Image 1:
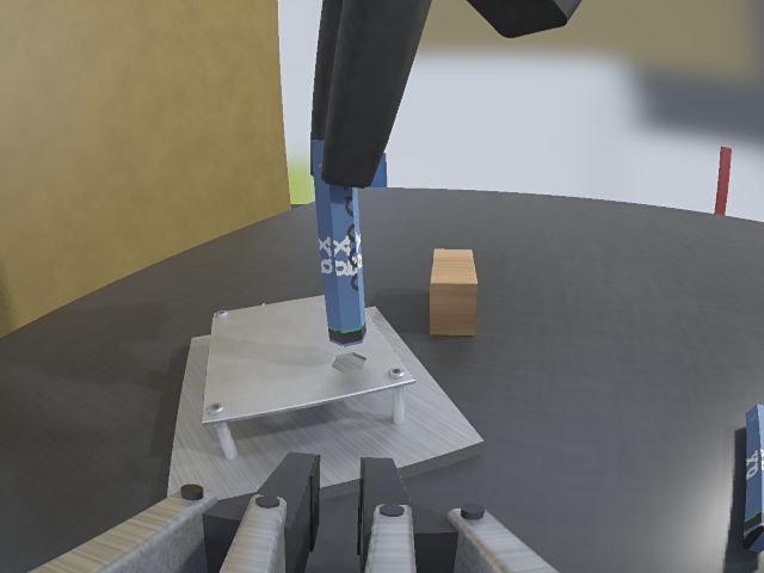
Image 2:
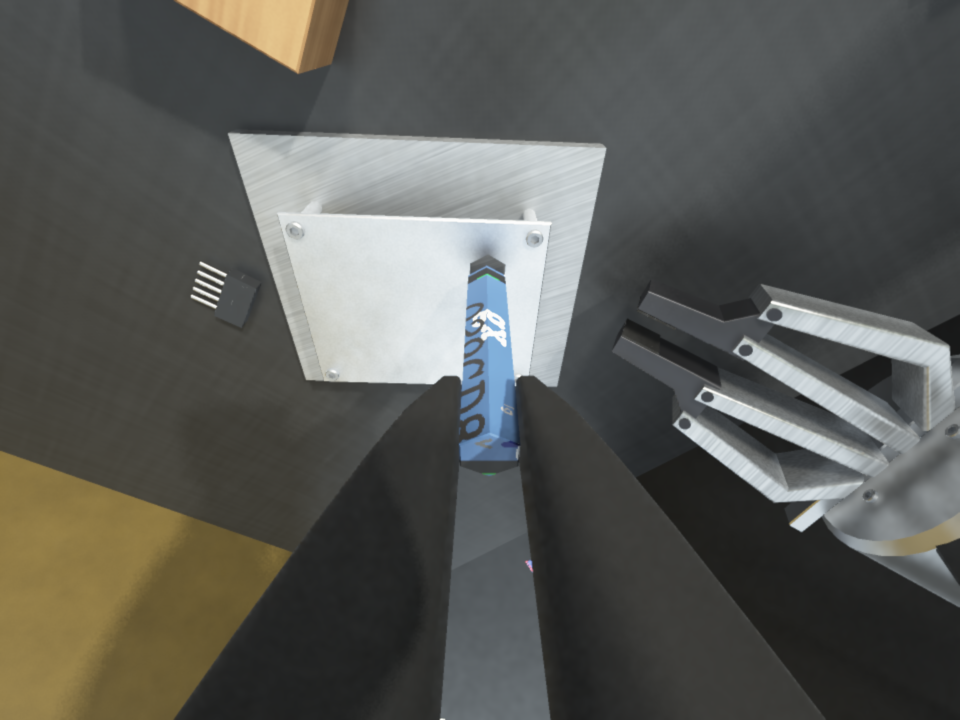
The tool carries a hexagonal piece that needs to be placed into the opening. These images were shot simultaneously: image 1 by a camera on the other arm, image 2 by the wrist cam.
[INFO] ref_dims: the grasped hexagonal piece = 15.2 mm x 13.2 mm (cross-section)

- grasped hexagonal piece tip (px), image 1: x=348, y=337
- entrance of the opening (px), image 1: x=348, y=361
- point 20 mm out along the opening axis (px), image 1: x=343, y=317
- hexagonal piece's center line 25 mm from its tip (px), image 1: x=343, y=278
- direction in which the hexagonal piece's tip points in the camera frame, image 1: [0.05, 0.93, 0.37]
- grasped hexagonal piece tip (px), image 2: x=486, y=284
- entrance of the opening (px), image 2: x=487, y=273
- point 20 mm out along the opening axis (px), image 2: x=487, y=301
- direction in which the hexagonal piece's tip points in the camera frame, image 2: [0.00, -0.63, 0.77]
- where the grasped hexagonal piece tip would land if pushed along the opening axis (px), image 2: x=486, y=270
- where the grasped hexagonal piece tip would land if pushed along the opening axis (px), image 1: x=350, y=360
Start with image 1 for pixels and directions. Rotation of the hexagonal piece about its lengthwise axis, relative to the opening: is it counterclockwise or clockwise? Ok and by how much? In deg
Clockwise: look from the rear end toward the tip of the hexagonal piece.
counterclockwise, 2°
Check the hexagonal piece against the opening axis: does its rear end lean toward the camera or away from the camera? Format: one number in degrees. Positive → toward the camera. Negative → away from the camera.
0
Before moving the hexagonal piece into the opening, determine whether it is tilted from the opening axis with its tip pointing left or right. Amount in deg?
0°
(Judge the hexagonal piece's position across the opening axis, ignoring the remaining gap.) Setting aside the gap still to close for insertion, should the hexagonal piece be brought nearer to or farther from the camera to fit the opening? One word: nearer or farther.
nearer
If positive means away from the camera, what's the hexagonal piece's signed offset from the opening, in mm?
+0.7 mm
